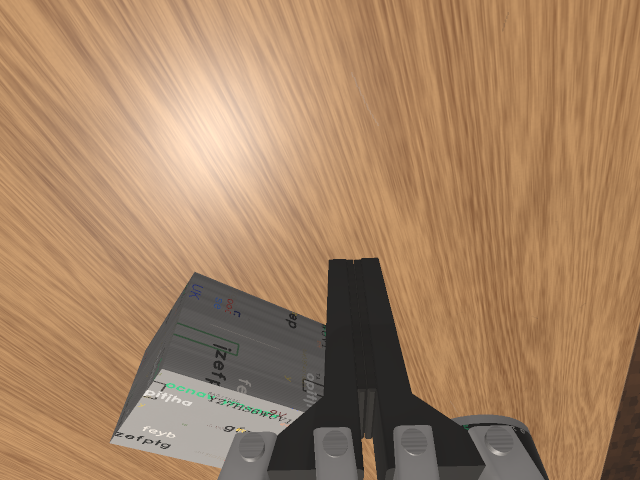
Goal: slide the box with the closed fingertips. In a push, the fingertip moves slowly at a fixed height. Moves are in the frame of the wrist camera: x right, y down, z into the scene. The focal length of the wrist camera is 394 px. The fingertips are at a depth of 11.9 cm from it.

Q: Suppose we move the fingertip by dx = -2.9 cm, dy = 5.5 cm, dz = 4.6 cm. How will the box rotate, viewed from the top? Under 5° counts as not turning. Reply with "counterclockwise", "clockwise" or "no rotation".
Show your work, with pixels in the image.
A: The push goes from (353, 286) to (273, 404).
In the image, it goes mostly down.
The center of mass is at (242, 385). Projected to the push's height, it's at (239, 401).
The push's line passes right of the center of mass.
Pushing down, right of the center of mass, turns it clockwise.
Answer: clockwise
